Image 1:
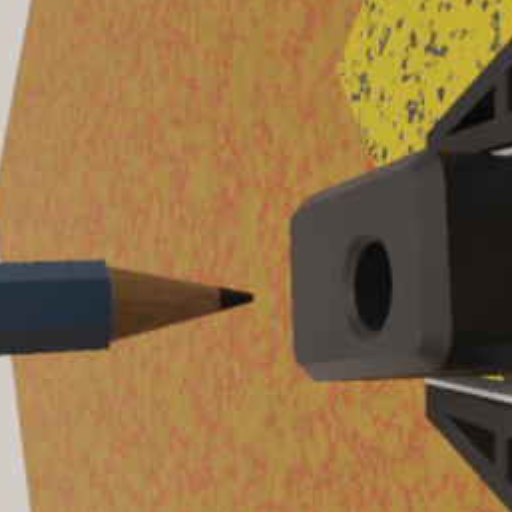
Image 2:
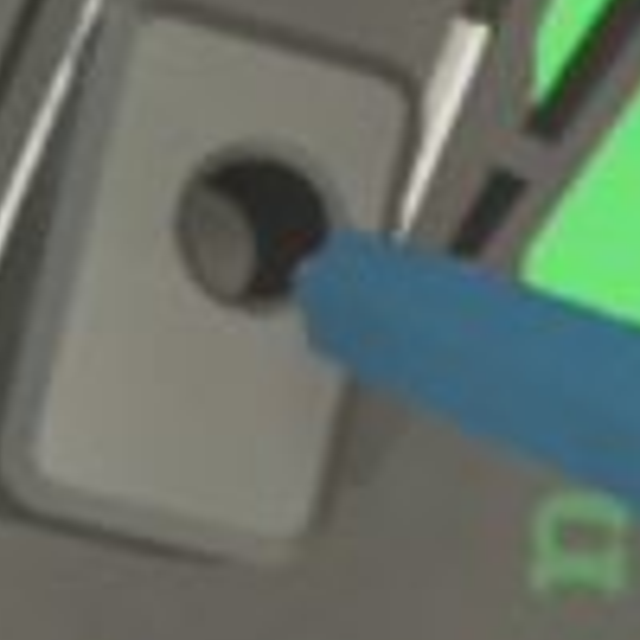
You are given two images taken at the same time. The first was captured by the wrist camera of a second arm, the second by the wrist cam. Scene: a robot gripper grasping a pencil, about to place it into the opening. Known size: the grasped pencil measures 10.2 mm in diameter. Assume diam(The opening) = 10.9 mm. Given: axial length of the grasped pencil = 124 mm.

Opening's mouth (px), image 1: (365, 286)
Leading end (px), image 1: (252, 297)
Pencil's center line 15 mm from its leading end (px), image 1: (122, 303)
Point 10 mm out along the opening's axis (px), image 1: (289, 284)
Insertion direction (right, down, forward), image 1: [0.85, 0.02, 0.52]
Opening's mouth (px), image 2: (262, 227)
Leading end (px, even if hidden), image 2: (305, 274)
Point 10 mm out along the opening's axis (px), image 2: (293, 217)
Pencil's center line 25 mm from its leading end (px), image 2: (395, 311)
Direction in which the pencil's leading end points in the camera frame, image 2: [-0.34, -0.14, 0.93]
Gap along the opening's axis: 13 mm
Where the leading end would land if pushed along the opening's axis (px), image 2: (263, 284)
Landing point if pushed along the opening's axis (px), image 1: (350, 298)

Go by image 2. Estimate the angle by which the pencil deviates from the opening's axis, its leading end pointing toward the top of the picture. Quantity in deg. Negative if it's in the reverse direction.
+9

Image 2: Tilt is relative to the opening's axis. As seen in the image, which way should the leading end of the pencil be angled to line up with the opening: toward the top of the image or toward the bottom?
bottom

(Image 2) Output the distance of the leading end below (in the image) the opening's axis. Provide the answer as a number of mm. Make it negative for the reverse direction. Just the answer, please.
+4

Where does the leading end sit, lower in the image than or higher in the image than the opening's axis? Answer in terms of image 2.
Lower
